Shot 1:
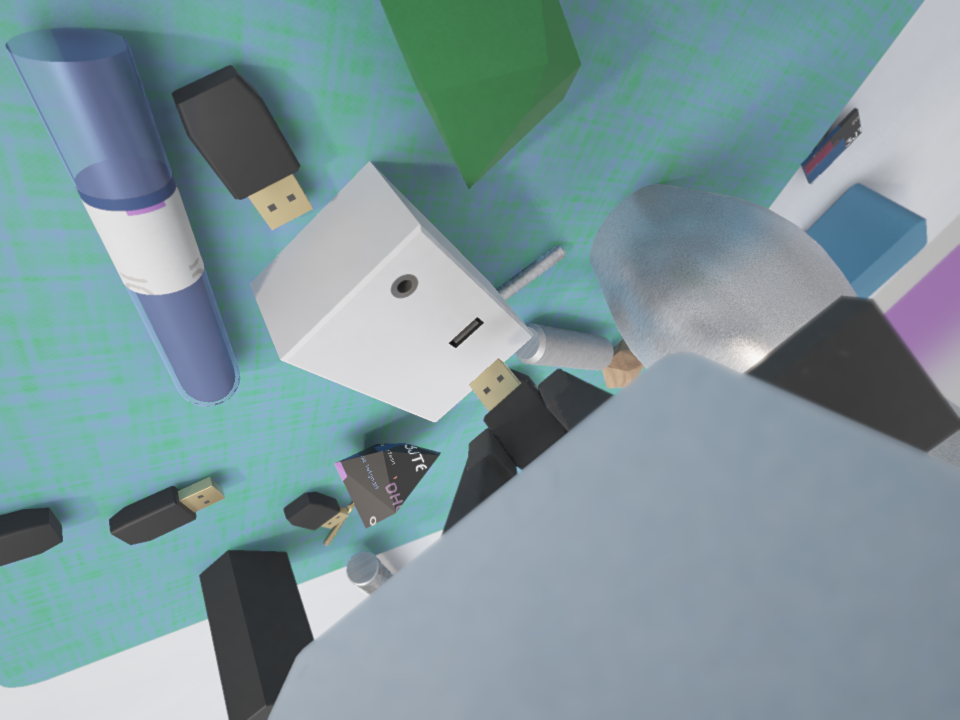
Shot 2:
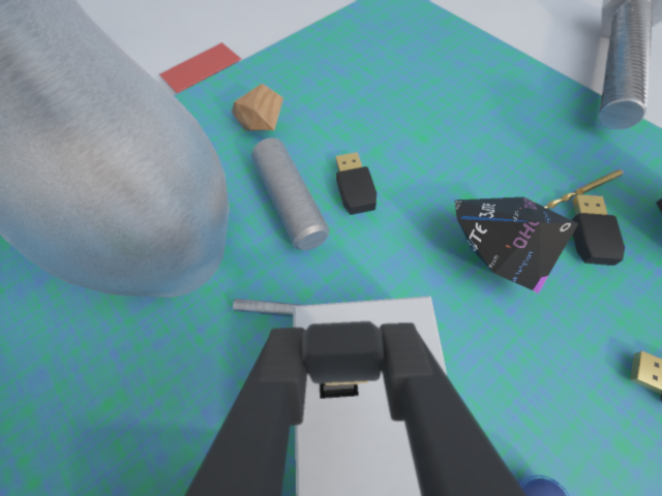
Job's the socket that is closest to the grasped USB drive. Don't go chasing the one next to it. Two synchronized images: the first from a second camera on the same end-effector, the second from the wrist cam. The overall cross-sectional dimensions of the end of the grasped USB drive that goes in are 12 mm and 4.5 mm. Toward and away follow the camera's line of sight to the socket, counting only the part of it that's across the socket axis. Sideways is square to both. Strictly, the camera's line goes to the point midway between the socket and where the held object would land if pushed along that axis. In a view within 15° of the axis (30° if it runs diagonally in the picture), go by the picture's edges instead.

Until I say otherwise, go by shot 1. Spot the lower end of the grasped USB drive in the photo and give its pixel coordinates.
(486, 373)
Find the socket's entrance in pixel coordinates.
(466, 332)
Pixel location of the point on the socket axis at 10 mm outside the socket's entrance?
(482, 354)
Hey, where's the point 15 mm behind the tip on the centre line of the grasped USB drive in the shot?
(514, 409)
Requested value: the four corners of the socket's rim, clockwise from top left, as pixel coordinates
(447, 343), (477, 316), (484, 322), (455, 348)
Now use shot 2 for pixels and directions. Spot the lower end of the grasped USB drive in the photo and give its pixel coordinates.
(346, 376)
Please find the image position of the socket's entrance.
(338, 389)
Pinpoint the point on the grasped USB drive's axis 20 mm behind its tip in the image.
(343, 357)
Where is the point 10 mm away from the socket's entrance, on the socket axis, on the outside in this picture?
(338, 384)
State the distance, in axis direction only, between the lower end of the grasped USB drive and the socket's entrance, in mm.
15
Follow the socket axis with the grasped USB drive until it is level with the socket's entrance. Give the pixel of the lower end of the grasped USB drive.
(346, 384)
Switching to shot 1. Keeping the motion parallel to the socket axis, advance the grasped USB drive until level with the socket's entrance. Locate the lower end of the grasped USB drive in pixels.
(462, 340)
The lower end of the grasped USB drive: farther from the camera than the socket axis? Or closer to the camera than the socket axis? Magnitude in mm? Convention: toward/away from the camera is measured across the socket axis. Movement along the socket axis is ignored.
2 mm farther
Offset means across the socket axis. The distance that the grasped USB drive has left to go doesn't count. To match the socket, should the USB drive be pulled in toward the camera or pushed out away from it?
Pulled in
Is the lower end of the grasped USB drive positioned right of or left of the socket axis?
Left
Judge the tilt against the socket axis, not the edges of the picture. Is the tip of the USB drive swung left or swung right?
It's swung left.
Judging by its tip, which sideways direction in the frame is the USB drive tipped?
Left
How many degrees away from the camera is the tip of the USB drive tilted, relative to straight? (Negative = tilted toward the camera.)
-2.7°
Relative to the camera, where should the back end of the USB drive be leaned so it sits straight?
Toward the camera
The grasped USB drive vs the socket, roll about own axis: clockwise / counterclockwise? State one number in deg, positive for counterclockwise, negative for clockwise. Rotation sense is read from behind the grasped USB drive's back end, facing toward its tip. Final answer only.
-1.8
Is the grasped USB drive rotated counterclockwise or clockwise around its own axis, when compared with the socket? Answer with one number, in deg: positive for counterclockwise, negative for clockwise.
-1.8
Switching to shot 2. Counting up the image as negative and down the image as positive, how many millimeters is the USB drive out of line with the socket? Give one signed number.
-2 mm
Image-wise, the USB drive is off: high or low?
High
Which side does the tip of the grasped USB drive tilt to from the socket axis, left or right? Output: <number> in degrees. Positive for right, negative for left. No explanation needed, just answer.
+1.8
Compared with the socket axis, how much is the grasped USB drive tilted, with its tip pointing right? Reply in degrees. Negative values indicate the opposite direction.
+1.8
